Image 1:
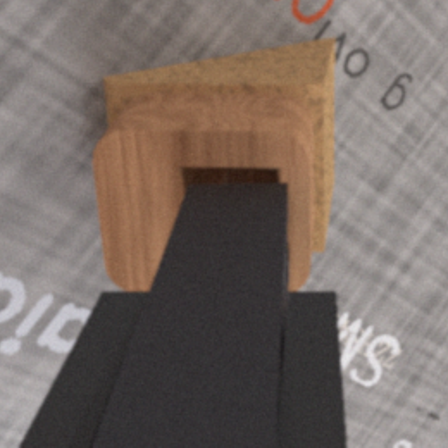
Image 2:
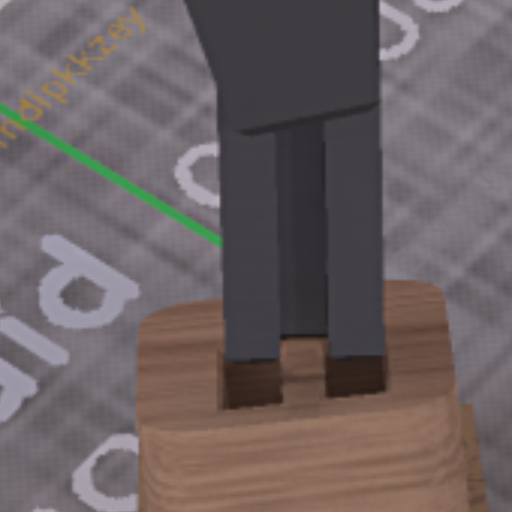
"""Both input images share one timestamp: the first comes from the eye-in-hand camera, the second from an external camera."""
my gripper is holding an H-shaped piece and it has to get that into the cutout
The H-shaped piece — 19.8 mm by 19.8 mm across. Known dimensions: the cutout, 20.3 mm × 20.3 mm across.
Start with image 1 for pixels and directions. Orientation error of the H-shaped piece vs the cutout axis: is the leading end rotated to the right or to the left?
Left

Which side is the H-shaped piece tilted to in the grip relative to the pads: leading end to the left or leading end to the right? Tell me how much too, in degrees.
Left, 2 degrees

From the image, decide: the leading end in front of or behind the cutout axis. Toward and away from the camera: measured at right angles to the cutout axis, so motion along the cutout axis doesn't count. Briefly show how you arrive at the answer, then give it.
Image 1: leading end at [240, 226], cutout at [231, 212]
Image 2: leading end at [303, 333], cutout at [302, 369]
Let g be the gap along the axis, d the offset away from image 1's camera, and s the offset to the right in image 1
s ≈ 2.5 mm
In image 1 it looks 2.1 mm out along the axis: 0.55 g + 0.83 d - 0.01 s = 2.1
In image 2 it looks 4.5 mm out along the axis: 0.93 g + 0.1 d - 0.35 s = 4.5
Solving: g = 5.9 mm, d = -1.4 mm
Answer: In front

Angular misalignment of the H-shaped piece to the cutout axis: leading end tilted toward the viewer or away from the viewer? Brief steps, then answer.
Leading end at [240, 226]
50 mm back along its center line: [207, 411]
If it were straight, that would be at [187, 437]
The difference has a component of 27.6 px toward the viewer
At about 5.79 px/mm, that's 27.6 / 5.79 = 4.8 mm
Its back end leans asin(4.8 / 50) = 6° that way, so its leading end points away from the viewer
Answer: Away

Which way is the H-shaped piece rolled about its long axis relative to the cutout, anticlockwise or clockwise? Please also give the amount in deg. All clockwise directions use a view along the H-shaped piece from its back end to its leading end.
0 degrees
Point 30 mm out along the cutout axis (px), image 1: [204, 309]
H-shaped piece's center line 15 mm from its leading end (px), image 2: [300, 223]
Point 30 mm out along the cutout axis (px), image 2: [276, 145]
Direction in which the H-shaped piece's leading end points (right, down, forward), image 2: [0.02, 0.91, 0.41]
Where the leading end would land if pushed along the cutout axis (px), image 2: [308, 376]
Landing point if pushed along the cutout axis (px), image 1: [244, 210]

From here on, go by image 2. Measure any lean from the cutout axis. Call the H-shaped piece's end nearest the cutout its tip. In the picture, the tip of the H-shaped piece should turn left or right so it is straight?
right

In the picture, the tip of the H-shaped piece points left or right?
left
